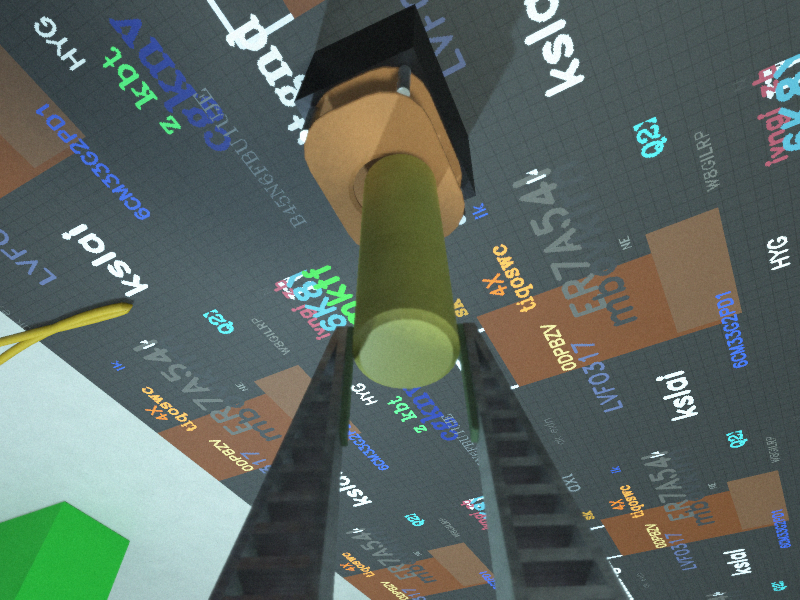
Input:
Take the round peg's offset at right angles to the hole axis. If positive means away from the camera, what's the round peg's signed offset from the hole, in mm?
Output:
-3.6 mm
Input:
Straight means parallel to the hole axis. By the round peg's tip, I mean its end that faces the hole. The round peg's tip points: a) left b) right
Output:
a
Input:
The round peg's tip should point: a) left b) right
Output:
b
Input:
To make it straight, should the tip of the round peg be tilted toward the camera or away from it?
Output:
The tip should be tilted 4° toward the camera.
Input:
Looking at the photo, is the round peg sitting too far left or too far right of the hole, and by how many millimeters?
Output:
Too far right, 4.3 mm
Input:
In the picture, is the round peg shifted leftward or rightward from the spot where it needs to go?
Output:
It's shifted rightward.
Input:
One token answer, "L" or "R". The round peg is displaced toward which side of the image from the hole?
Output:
R
